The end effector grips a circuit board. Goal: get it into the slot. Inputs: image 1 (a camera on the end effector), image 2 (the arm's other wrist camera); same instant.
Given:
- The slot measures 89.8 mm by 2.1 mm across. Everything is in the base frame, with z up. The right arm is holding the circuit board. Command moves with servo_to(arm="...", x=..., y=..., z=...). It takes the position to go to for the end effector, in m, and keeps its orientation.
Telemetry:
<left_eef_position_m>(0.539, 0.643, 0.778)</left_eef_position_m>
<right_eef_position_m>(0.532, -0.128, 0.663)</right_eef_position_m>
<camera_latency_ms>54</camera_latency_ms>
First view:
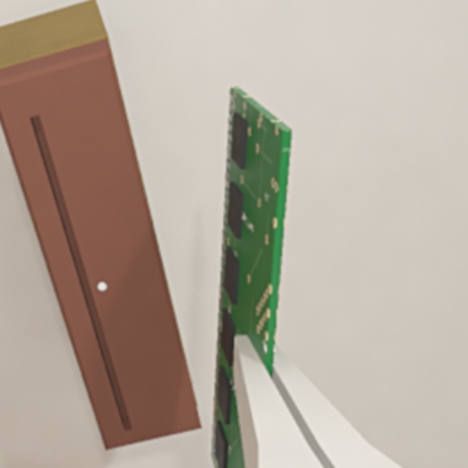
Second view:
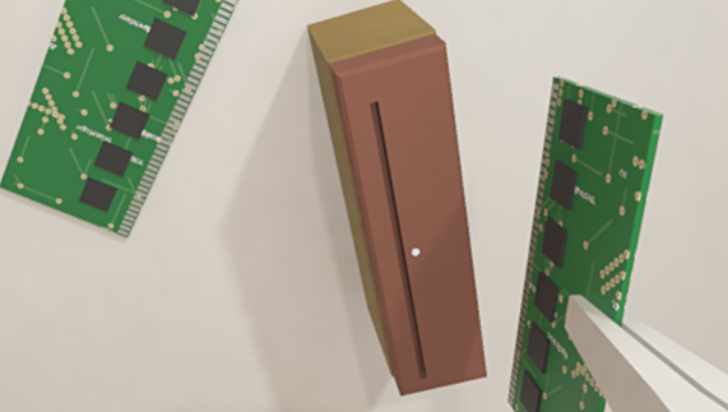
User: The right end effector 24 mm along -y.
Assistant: servo_to(arm="right", x=0.532, y=-0.152, z=0.663)
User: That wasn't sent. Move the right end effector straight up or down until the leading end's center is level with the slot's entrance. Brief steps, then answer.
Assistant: Now at (0.532, -0.128, 0.663)
Move by (0.000, 0.000, -0.011)
x: 0.532 + 0.000 = 0.532
y: -0.128 + 0.000 = -0.128
z: 0.663 - 0.011 = 0.652
=> servo_to(arm="right", x=0.532, y=-0.128, z=0.652)
